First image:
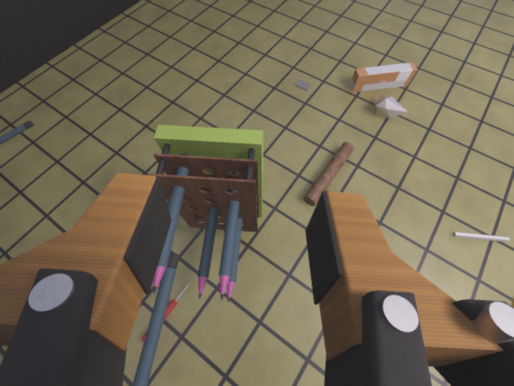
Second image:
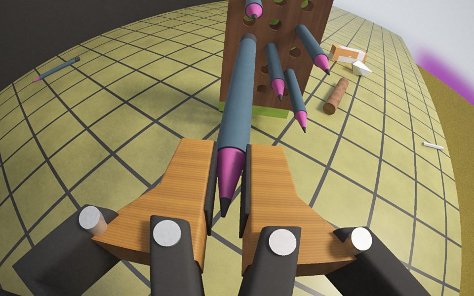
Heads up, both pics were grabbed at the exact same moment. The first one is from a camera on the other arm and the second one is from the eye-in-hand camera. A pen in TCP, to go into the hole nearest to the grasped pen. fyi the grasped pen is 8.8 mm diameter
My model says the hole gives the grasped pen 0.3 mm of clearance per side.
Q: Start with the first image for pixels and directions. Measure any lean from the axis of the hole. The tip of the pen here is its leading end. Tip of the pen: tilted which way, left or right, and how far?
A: 2.3° to the right
